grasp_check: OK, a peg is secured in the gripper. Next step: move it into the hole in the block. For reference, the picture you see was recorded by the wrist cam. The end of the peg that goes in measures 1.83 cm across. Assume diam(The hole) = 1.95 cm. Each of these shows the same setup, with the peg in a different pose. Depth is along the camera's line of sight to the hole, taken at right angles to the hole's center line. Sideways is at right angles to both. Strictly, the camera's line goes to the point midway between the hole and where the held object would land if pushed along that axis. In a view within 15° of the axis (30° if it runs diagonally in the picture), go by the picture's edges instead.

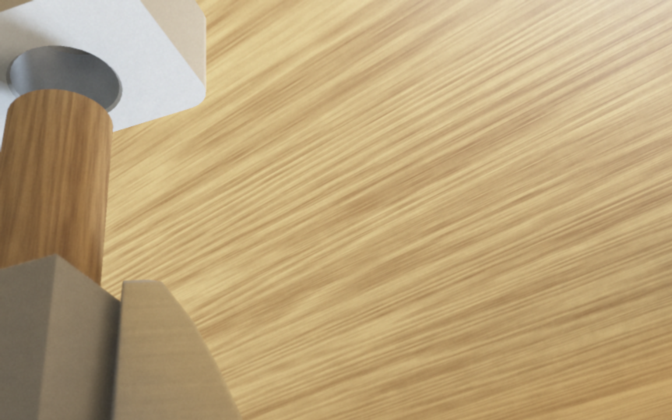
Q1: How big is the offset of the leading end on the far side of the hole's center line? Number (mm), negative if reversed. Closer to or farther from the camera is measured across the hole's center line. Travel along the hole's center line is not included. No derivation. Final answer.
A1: 0.0
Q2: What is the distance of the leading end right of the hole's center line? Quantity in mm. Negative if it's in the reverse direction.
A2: 0.0
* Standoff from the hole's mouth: 9.3 mm

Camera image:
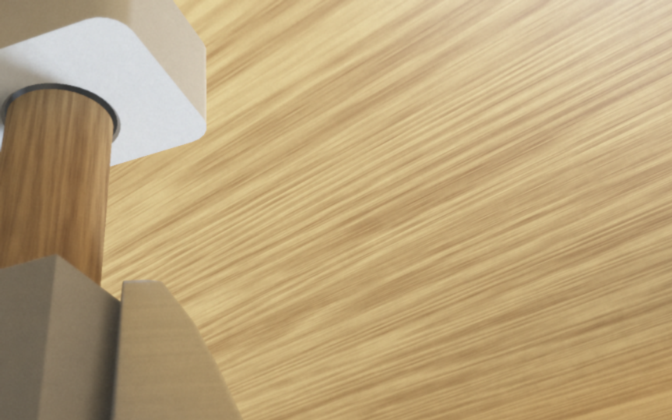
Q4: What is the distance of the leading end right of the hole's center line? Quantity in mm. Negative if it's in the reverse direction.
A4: -0.2
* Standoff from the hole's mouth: 0.4 mm

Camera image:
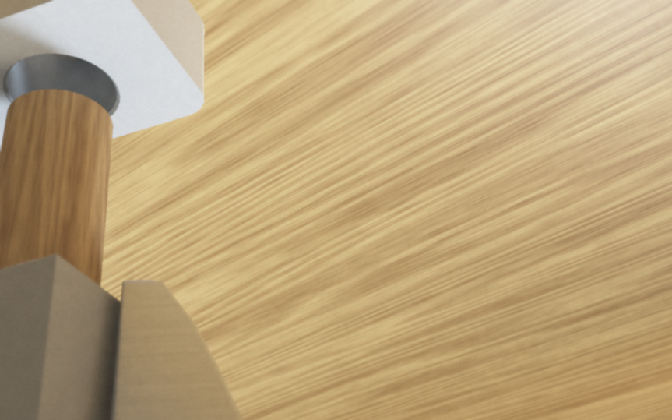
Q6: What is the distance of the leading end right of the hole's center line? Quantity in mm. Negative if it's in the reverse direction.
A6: 0.3
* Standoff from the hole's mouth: 7.3 mm

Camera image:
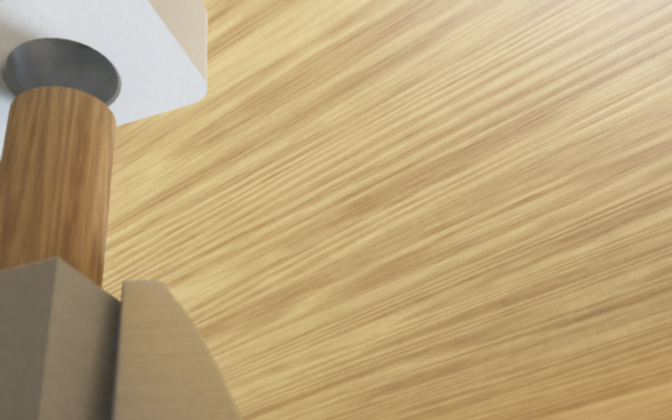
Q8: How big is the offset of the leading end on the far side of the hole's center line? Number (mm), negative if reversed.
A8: 3.2
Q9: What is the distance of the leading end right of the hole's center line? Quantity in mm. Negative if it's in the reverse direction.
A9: 1.0
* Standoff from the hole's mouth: 6.8 mm

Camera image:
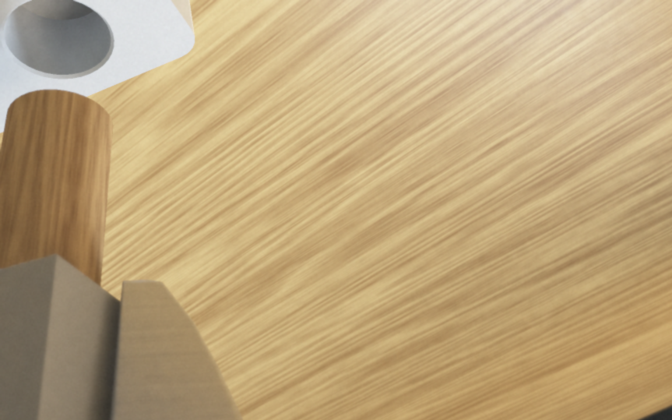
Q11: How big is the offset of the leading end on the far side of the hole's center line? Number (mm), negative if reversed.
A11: 2.2
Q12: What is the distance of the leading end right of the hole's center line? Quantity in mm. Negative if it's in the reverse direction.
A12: 0.2
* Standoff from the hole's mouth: 19.9 mm

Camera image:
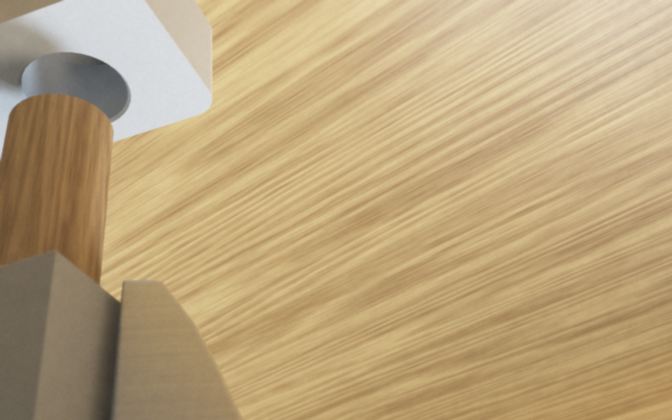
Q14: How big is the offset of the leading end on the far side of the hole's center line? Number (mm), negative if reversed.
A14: -1.1
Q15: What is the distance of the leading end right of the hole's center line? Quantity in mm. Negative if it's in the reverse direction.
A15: -1.5
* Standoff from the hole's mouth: 10.8 mm

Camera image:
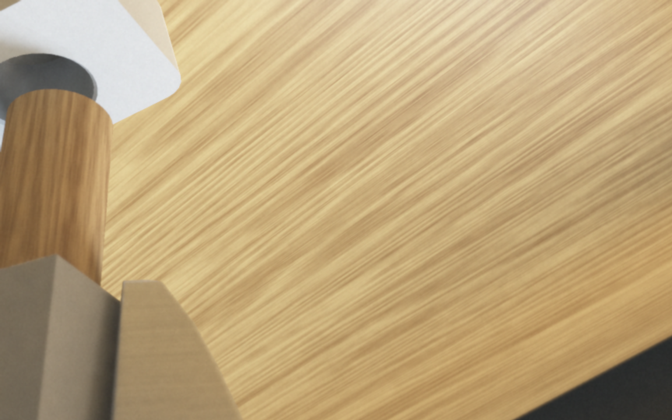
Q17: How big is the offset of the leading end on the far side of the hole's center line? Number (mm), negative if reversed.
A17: 0.9
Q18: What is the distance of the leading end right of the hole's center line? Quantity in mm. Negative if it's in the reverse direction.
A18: 2.7
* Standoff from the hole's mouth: 6.8 mm

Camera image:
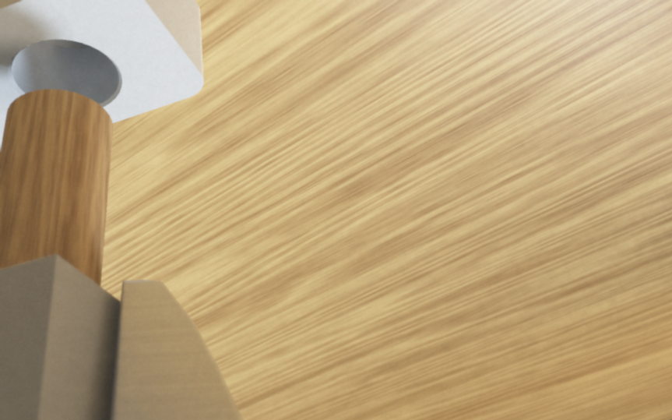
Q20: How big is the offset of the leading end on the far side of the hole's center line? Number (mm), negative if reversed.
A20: -2.0
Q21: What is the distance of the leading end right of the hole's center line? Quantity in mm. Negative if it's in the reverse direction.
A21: -0.4
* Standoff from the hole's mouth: 12.9 mm
